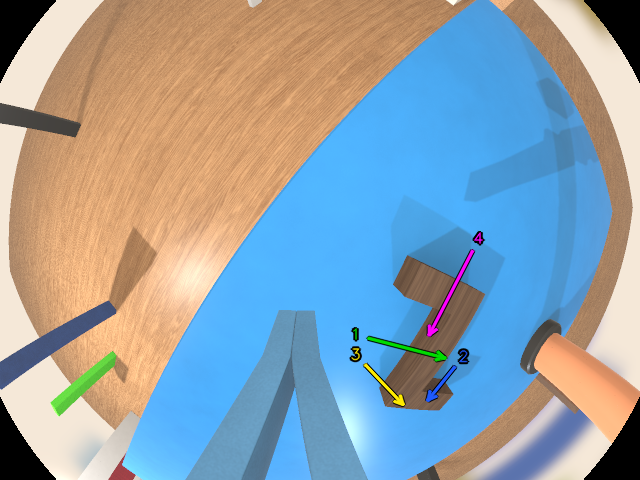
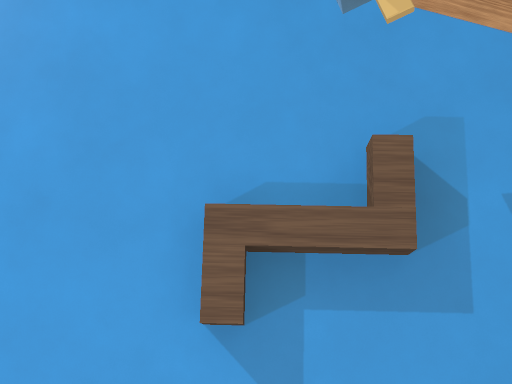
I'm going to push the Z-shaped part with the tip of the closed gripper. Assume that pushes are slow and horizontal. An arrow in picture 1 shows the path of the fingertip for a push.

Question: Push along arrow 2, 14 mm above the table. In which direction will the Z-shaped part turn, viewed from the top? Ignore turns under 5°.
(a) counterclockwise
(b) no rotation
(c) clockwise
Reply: c
